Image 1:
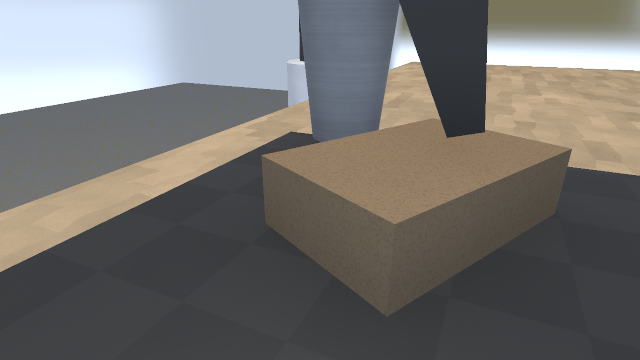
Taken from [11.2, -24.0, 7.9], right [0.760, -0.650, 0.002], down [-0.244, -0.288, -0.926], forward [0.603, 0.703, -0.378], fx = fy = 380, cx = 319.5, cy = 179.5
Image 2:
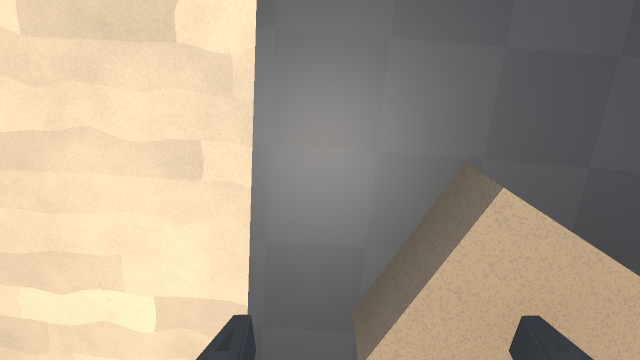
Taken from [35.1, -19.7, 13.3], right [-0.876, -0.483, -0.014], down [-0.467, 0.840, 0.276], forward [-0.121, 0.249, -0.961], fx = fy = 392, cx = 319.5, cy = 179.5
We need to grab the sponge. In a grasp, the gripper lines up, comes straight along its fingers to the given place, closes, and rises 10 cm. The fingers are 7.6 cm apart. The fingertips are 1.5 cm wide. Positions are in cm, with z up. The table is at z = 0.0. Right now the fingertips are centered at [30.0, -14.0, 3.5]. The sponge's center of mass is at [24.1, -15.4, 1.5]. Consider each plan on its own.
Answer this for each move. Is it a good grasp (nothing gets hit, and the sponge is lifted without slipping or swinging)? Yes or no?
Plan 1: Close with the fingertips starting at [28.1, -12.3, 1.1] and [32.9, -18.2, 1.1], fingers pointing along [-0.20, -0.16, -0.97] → No
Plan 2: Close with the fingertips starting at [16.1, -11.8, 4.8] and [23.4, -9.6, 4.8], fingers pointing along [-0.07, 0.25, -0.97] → No
